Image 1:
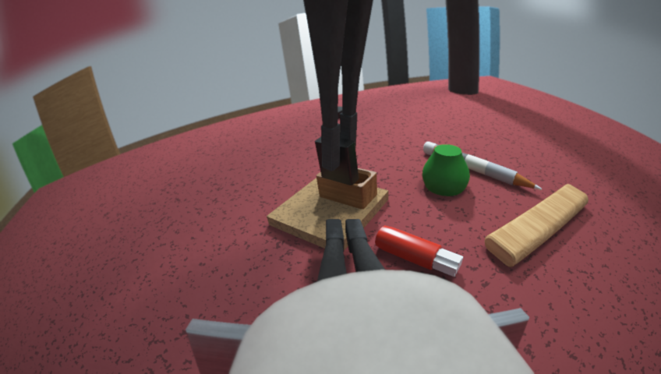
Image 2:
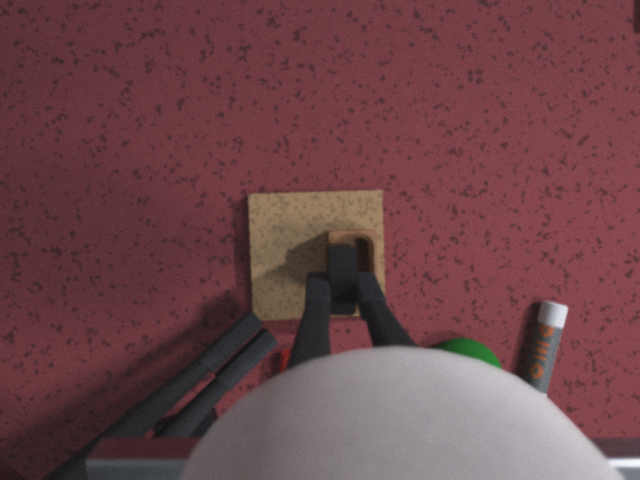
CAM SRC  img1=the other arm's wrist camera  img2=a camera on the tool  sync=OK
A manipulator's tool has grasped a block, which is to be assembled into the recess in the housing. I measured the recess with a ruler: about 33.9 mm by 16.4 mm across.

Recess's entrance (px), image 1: (345, 173)
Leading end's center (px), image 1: (339, 177)
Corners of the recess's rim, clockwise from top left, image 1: (321, 174), (333, 165), (370, 173), (359, 183)
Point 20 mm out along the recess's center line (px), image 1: (343, 149)
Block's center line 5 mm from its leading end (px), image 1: (339, 172)
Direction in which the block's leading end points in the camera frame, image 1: [0.15, 0.81, 0.57]
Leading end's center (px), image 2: (338, 272)
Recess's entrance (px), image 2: (353, 272)
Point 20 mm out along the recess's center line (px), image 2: (361, 277)
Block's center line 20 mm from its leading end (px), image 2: (341, 277)
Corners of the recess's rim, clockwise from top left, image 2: (336, 238), (369, 237), (371, 305), (338, 307)
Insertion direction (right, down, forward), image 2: [-0.07, -0.03, 1.00]
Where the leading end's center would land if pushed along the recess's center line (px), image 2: (338, 272)
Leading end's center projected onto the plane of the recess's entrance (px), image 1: (339, 178)
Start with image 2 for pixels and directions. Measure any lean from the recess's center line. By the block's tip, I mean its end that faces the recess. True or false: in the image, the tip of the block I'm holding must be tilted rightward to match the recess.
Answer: False
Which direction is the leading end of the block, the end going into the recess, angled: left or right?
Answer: right
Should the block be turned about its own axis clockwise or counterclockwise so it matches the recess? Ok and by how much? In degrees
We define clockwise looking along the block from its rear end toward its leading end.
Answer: Counterclockwise, 2°
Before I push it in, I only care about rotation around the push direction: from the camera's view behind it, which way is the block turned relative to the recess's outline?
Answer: Clockwise
